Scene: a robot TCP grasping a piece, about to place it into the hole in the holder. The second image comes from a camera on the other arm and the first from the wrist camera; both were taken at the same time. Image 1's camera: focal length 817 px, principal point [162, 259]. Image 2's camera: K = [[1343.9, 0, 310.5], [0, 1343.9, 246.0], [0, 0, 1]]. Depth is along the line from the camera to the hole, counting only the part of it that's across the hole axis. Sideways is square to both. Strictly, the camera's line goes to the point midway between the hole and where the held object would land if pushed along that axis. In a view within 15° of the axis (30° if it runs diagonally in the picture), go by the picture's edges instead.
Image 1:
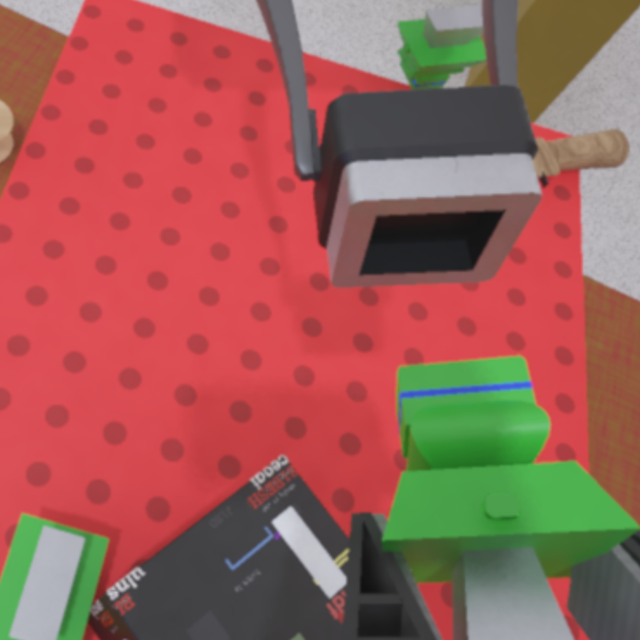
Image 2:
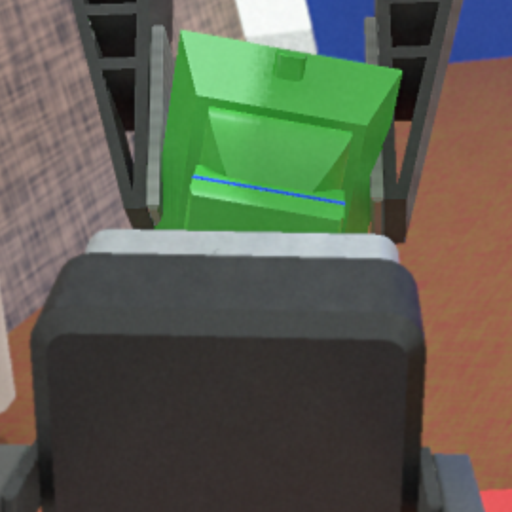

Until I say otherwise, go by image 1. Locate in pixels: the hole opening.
[427, 244]
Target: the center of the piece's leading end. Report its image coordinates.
[454, 380]
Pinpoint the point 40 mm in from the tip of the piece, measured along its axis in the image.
[503, 637]
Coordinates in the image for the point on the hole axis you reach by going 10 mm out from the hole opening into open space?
[436, 292]
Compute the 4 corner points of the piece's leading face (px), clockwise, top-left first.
[399, 366], [520, 355], [505, 394], [397, 403]
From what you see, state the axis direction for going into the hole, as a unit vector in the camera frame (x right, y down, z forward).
[-0.01, -0.87, 0.49]
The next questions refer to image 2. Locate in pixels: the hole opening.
[243, 371]
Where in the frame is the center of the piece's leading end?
[254, 275]
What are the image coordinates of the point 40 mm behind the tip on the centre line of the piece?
[268, 173]
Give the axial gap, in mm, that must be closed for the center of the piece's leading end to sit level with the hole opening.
26.9 mm
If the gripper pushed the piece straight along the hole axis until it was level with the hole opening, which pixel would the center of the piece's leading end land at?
[241, 373]
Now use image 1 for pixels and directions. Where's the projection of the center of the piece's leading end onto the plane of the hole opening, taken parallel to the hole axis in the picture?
[428, 245]
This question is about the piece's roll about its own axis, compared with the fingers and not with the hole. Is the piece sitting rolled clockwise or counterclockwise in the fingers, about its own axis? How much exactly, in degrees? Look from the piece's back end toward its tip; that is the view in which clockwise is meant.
Counterclockwise, 13°
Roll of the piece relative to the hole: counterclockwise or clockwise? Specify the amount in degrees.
Counterclockwise, 9°
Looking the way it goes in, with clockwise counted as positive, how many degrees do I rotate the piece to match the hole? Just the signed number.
+9
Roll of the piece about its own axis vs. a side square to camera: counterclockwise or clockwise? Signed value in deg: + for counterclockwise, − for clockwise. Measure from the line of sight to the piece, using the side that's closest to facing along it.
-7
